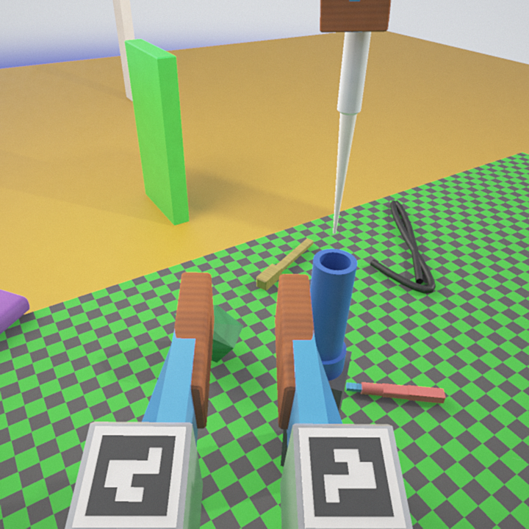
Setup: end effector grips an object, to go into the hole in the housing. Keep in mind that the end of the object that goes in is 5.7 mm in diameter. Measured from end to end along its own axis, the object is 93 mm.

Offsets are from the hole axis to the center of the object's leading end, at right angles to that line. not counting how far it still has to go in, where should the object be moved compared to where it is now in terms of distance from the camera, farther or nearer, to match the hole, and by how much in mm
nearer, 4 mm
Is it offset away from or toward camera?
Away
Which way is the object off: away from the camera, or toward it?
away
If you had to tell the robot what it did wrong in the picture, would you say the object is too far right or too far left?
I'd say it's too far left.
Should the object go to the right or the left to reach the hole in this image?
The right
